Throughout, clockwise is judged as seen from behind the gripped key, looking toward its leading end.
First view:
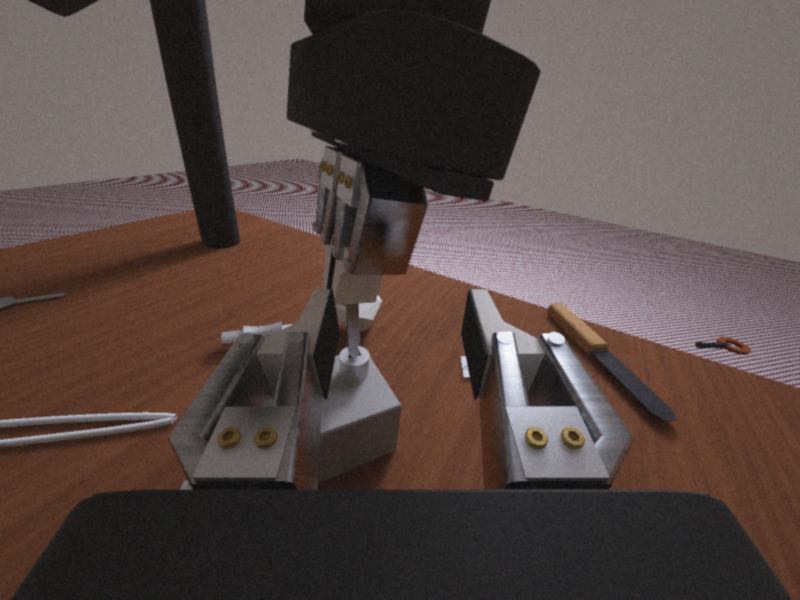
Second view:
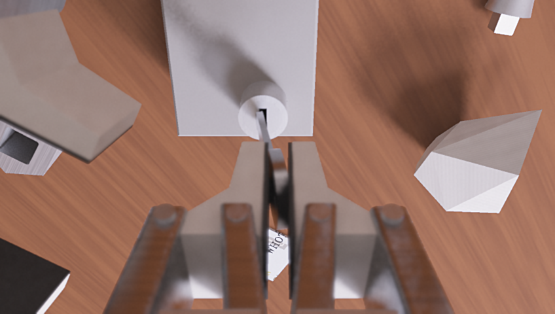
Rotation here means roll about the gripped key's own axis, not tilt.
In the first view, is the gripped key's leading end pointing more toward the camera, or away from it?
Away
